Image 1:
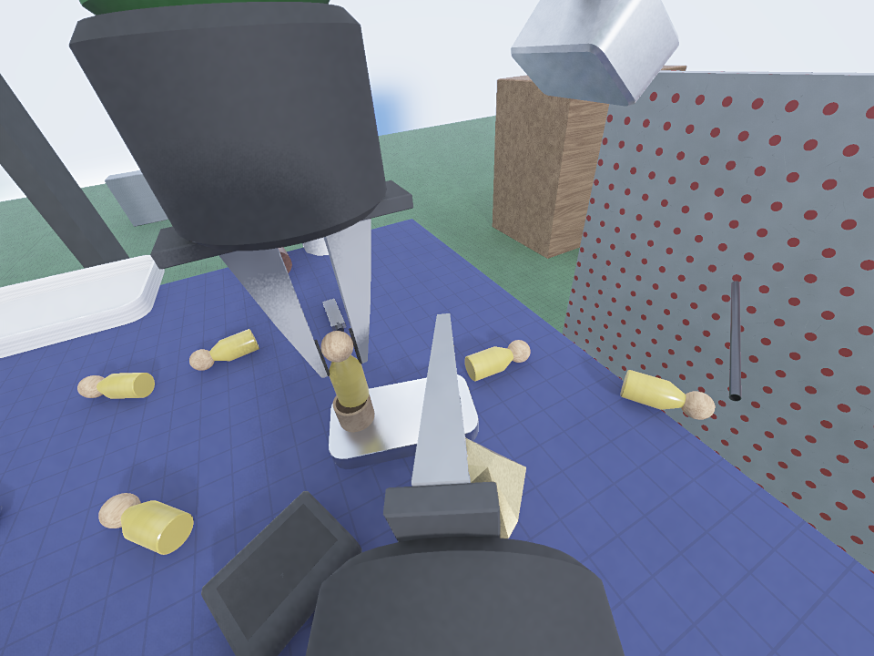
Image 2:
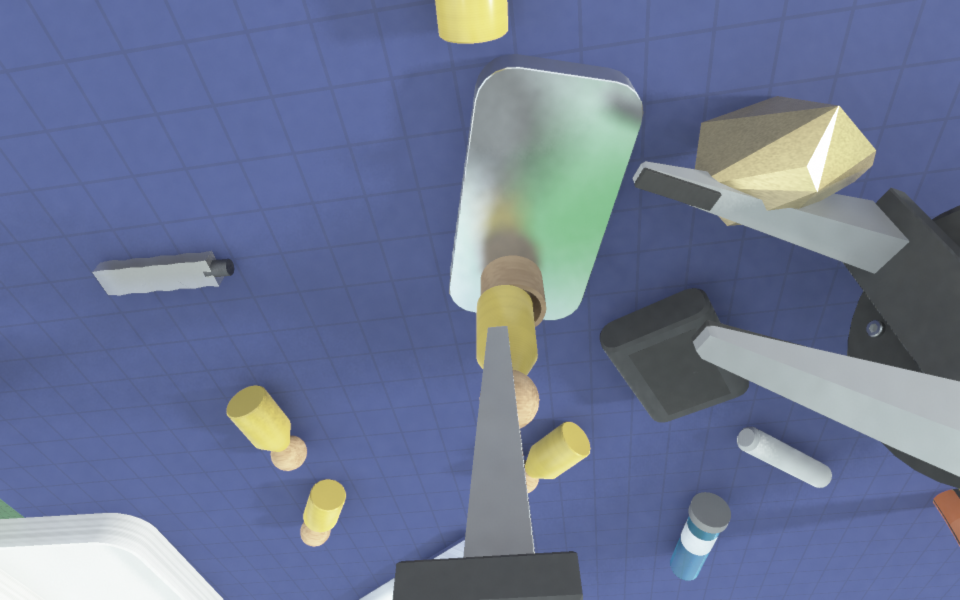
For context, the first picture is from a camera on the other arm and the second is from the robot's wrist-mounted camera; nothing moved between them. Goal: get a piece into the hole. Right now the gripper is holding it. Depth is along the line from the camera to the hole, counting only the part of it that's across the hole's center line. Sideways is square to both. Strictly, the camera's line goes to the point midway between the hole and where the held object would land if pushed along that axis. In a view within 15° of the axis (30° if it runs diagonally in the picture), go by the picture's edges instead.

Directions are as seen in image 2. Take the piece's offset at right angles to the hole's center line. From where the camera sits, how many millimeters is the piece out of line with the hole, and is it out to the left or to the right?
3 mm, to the left
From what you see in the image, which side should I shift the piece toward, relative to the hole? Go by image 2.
The right
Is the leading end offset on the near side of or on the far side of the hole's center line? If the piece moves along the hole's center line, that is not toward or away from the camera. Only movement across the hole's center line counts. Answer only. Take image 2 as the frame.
Near side
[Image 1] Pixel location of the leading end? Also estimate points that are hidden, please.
x=354, y=395
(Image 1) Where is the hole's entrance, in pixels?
x=351, y=400
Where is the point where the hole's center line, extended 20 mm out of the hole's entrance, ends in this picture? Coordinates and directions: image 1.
x=342, y=376
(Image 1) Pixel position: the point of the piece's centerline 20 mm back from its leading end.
x=345, y=371
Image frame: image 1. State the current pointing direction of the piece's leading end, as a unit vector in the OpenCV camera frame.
[0.07, 0.77, 0.63]
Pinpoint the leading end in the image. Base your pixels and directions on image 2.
x=504, y=305
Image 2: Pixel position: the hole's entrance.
x=513, y=310
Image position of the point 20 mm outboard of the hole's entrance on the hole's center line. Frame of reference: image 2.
x=516, y=355
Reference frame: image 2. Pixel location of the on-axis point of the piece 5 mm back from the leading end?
x=505, y=316
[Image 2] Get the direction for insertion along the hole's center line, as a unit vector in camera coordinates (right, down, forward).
[0.00, -0.65, 0.76]
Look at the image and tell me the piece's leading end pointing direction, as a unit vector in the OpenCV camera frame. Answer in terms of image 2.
[0.00, -0.65, 0.76]
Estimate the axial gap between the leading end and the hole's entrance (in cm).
0.0
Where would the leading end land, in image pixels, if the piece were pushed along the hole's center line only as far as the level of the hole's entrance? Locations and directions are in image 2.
x=504, y=305
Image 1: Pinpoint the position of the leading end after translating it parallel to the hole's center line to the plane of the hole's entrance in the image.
x=354, y=395
